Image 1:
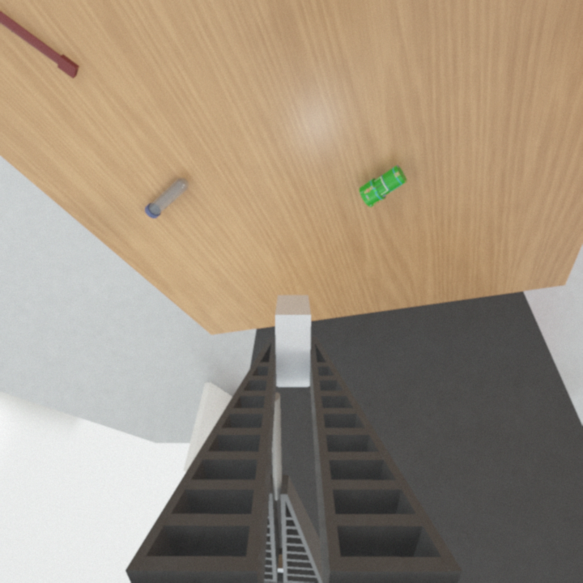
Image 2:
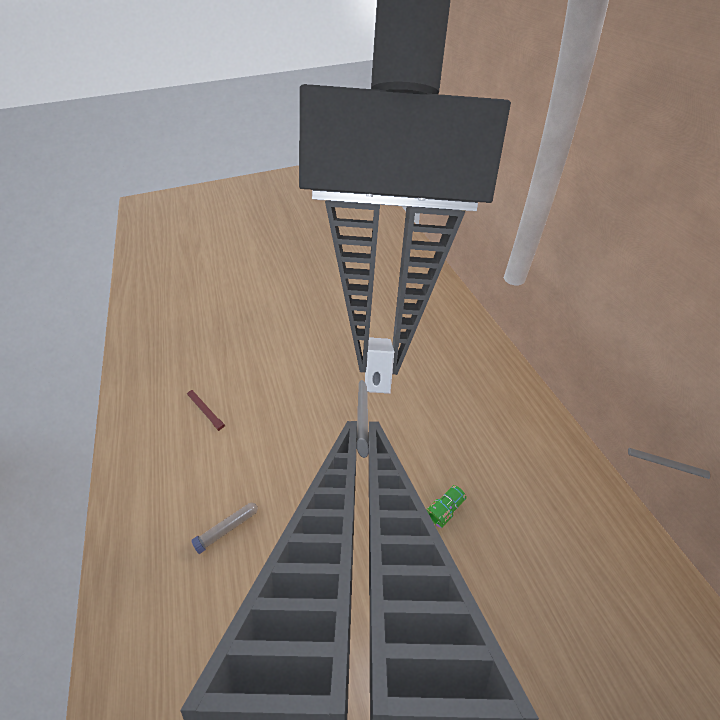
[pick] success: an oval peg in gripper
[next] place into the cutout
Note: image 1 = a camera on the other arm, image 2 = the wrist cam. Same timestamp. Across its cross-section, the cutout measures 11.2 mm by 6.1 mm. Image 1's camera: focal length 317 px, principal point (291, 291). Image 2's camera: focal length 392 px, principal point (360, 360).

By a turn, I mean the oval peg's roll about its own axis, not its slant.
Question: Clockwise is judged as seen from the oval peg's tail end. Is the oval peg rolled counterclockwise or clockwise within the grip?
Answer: Counterclockwise

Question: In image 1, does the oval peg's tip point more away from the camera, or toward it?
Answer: Toward

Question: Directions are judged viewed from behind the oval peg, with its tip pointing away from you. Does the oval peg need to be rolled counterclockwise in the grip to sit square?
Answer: No

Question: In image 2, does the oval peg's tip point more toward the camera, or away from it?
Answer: Away
